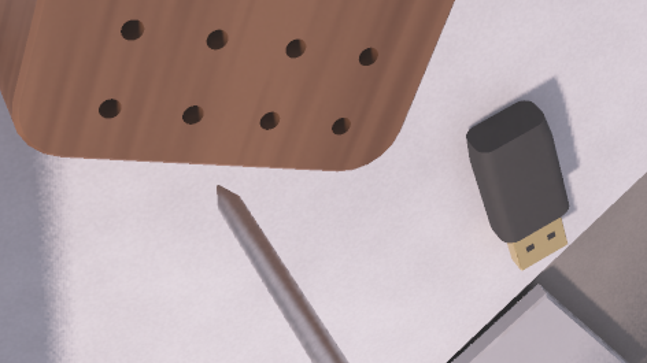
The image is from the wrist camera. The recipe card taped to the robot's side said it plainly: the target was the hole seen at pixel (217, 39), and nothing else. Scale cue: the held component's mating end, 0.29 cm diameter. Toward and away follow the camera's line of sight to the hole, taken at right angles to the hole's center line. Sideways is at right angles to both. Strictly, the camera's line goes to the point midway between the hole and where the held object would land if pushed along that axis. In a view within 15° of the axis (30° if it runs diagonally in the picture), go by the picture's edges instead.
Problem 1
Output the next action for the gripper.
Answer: Swing the held component's rear end 7 degrees farther from the camera, pivoting on its tip. Shift the held component 9.6 mm right and 7.9 mm farther from the camera. Then slide it straight in.
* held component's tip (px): [218, 186]
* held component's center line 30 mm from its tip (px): [314, 338]
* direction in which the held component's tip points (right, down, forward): [-0.41, -0.47, 0.78]
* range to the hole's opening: 17.3 cm
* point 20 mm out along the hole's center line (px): [269, 117]
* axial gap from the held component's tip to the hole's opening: 34.8 mm
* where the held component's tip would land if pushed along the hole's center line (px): [131, 35]
